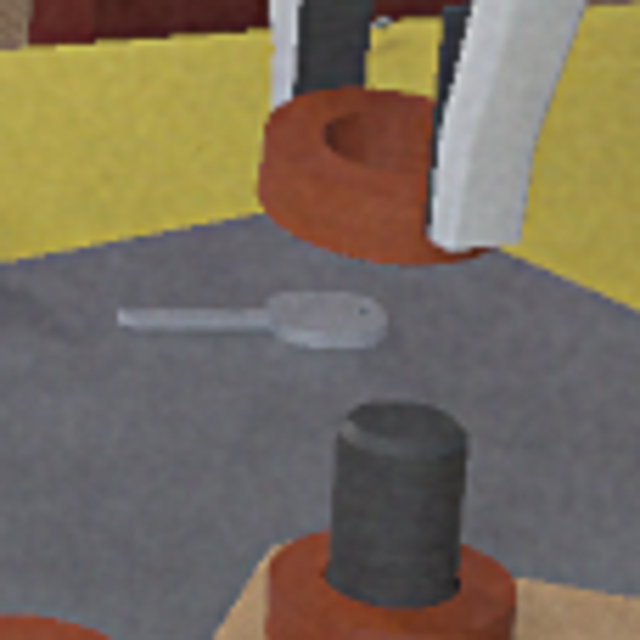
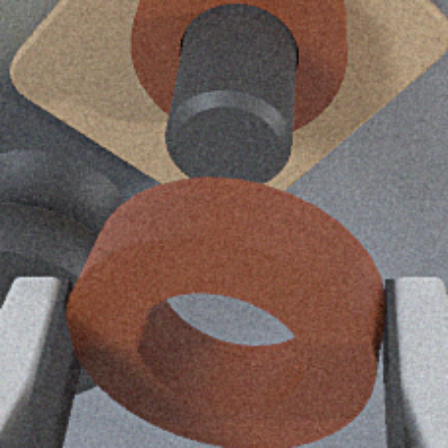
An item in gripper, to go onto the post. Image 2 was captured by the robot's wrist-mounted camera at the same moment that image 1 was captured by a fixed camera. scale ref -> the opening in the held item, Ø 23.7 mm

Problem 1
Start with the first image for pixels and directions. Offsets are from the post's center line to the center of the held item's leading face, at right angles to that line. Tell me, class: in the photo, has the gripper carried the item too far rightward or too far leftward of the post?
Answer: It has carried it too far leftward.
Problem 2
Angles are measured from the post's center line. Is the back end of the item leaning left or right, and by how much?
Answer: Right, 4°
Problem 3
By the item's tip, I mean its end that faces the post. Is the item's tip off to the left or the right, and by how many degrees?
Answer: The left, 4°
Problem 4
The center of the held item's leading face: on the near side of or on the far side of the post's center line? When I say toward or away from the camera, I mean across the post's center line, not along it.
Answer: far side
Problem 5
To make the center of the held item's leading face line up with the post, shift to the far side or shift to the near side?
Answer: near side
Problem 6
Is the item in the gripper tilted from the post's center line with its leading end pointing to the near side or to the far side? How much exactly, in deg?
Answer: 7° to the far side
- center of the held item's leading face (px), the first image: (382,206)
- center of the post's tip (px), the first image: (403,420)
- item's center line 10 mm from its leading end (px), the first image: (390,154)
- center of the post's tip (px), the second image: (227,149)
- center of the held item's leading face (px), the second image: (239,290)
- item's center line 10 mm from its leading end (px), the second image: (223,342)
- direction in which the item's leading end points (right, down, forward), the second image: [0.15, -0.65, 0.74]
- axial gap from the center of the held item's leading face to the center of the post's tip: 38.1 mm
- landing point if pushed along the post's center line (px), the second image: (254,131)
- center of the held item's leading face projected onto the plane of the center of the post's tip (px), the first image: (368,413)
